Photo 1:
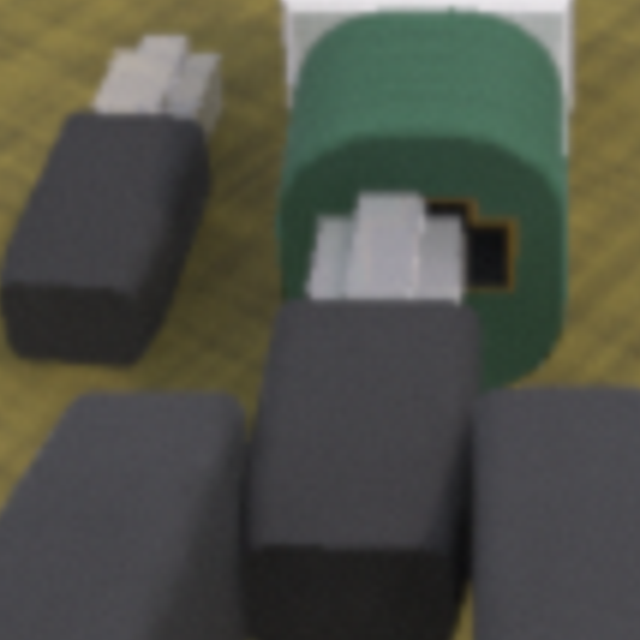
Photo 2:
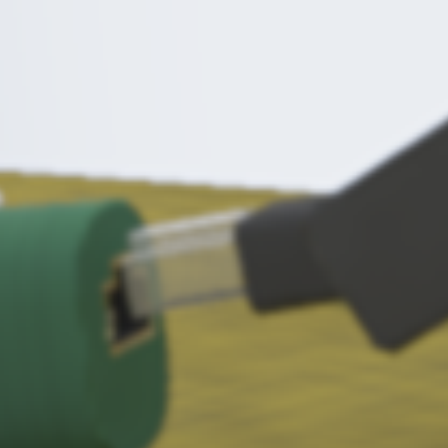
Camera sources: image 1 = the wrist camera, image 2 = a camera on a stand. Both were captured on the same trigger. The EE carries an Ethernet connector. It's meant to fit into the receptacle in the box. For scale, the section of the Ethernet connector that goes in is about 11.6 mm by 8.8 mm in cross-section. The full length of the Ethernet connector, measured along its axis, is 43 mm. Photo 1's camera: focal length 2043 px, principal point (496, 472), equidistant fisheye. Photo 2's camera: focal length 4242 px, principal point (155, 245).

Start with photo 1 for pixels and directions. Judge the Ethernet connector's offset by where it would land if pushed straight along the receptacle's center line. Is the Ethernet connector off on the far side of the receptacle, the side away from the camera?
No
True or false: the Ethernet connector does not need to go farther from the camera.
False
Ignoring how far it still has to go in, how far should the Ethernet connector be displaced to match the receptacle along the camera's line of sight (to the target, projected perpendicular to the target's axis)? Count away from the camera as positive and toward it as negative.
+3.7 mm
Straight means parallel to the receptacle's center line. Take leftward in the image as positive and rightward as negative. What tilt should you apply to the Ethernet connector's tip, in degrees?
2°
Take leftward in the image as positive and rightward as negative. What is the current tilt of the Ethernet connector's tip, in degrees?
-2°
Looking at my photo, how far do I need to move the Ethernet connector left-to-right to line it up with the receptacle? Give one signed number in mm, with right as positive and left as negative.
+4.0 mm
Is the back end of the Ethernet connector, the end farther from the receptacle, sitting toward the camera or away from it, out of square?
Toward the camera
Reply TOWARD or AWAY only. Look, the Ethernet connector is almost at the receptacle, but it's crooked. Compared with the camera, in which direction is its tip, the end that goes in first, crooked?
AWAY
